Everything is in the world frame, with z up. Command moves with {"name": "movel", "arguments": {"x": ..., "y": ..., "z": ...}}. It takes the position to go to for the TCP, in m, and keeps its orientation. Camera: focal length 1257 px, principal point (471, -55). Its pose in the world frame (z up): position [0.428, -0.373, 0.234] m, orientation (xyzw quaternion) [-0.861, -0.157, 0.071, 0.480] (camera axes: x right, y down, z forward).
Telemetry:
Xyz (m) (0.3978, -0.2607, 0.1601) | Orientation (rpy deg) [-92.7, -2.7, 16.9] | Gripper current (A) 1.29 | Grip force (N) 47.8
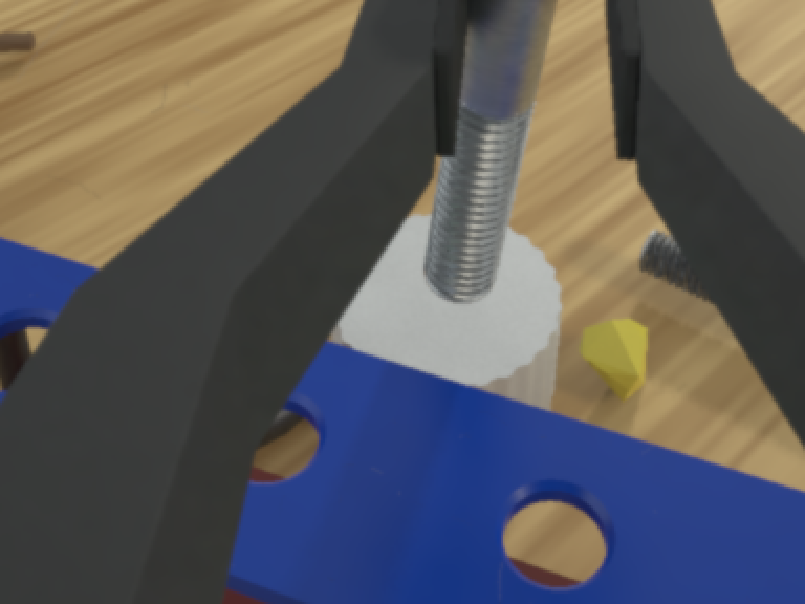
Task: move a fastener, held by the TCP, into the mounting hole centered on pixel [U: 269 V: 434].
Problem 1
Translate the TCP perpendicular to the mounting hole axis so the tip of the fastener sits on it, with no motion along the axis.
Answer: {"name": "movel", "arguments": {"x": 0.3852, "y": -0.2908, "z": 0.1601}}
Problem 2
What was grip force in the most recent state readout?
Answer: 47.8 N
